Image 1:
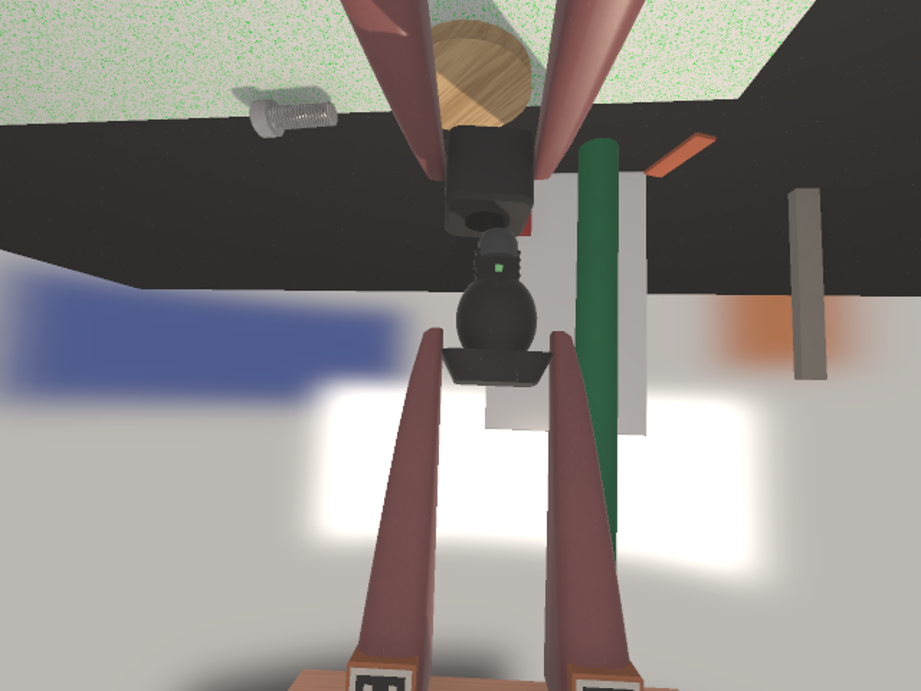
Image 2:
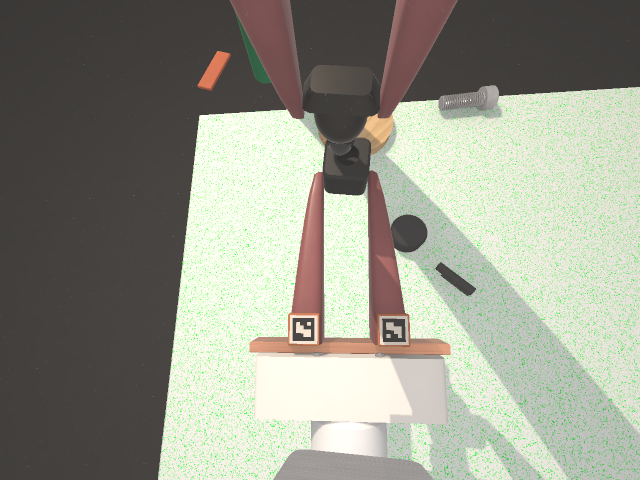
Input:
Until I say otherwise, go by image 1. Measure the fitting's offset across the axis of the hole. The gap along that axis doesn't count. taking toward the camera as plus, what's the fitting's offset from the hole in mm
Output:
-3 mm
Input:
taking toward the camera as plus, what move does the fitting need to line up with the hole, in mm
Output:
+3 mm
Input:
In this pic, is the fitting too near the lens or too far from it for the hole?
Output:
Too far
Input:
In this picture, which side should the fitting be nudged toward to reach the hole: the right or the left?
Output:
It should be nudged toward the left.
